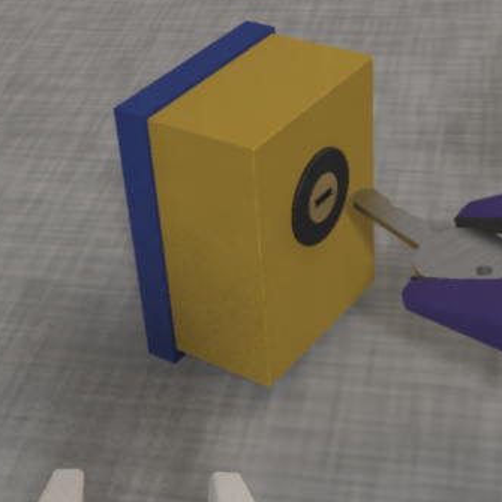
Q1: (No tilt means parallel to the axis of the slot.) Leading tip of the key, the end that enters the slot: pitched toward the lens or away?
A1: Away
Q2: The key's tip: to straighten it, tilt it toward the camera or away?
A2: Toward, by 17.6°.
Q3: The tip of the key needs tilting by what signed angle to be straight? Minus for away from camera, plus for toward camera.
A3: +17.6°
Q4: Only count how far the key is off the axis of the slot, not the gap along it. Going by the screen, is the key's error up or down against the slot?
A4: The error is up on the screen.
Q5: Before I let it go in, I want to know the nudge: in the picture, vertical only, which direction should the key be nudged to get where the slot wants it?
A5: Down
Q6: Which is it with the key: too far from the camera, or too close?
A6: Too far from the camera, 10.4 mm.
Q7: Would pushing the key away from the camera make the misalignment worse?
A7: Yes
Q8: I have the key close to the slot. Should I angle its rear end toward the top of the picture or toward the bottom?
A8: Top
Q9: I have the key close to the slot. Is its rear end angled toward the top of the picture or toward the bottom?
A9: Bottom
